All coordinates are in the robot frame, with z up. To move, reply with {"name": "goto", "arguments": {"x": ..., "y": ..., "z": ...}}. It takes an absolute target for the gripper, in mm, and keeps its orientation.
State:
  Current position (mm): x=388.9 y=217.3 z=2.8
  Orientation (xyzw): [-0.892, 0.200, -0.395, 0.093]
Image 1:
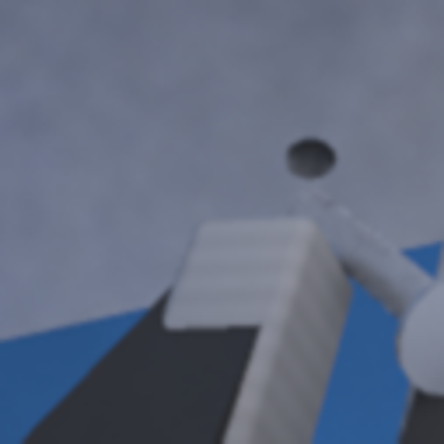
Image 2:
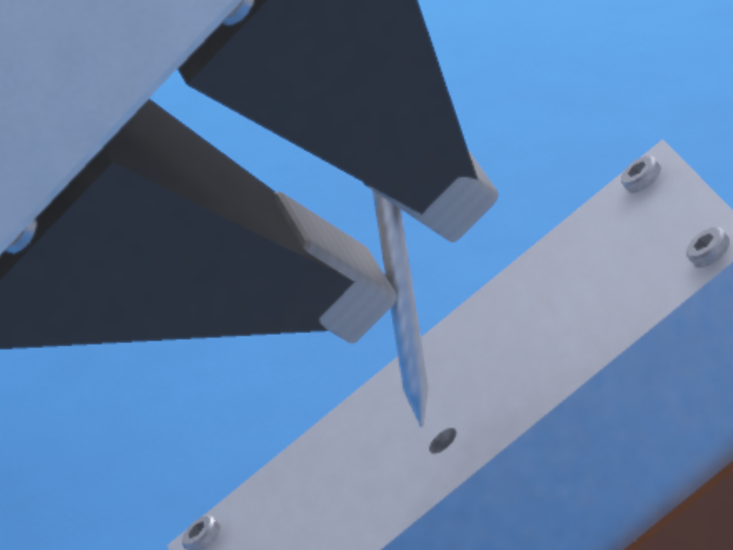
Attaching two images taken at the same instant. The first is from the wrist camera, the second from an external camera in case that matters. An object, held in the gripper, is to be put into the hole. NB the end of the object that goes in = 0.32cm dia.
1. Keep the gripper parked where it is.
{"name": "goto", "arguments": {"x": 388.9, "y": 217.3, "z": 2.8}}
